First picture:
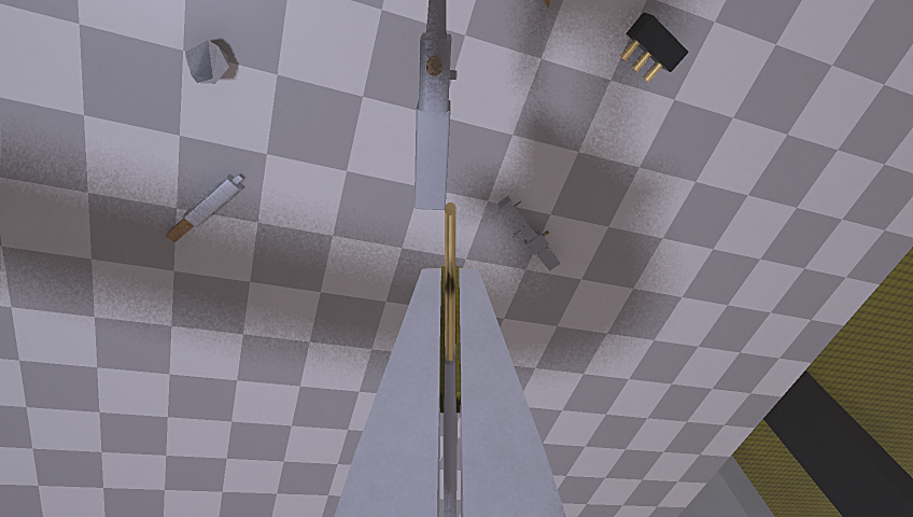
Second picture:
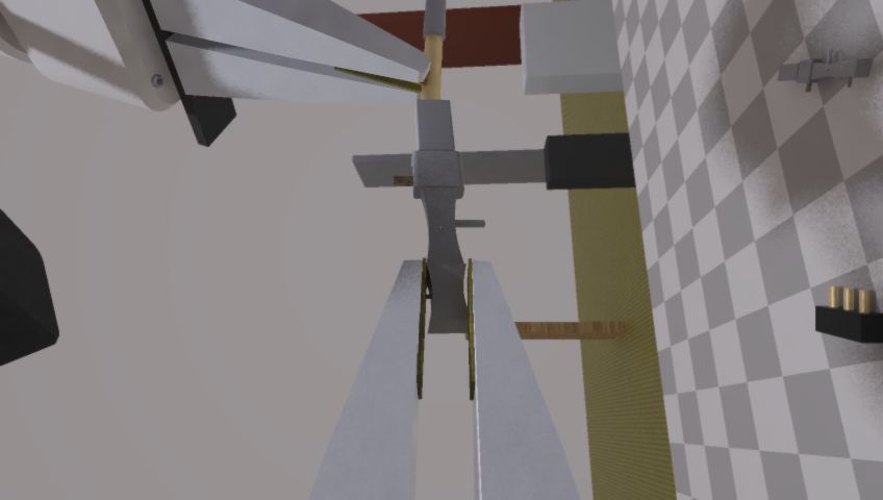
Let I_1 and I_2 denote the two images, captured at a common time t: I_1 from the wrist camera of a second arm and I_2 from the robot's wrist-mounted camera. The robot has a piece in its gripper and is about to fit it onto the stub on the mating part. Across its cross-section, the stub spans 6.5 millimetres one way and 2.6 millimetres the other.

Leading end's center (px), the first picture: (430, 201)
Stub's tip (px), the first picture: (450, 208)
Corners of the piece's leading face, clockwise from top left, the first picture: (416, 191), (445, 193), (445, 210), (414, 209)
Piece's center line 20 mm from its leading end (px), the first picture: (433, 112)
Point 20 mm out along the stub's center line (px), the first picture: (450, 123)
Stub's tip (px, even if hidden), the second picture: (429, 115)
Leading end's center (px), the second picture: (432, 107)
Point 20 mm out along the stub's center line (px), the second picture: (427, 158)
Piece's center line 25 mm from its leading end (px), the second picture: (436, 166)
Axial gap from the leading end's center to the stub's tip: 1.7 mm
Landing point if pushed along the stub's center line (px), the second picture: (432, 104)
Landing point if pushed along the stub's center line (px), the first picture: (430, 207)

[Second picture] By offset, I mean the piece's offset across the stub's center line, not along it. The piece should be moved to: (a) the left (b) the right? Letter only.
a

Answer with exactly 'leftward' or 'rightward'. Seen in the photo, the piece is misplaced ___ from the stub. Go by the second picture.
rightward

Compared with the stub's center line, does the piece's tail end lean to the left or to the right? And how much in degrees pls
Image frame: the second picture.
5 degrees right

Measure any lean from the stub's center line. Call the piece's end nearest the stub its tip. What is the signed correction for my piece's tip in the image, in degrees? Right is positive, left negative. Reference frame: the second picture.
5°

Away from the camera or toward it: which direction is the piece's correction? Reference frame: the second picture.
Away from the camera.

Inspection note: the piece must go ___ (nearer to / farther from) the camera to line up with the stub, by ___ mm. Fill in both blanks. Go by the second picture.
Farther from, 4.5 mm

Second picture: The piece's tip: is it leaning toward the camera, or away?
toward

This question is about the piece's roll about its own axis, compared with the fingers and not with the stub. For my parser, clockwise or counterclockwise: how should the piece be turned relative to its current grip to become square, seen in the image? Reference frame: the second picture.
counterclockwise

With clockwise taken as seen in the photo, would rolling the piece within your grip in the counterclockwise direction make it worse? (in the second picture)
No

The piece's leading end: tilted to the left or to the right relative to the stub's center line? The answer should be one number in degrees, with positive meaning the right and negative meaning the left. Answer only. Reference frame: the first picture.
-3

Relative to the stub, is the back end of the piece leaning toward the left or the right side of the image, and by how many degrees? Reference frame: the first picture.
Toward the right side, 3 degrees
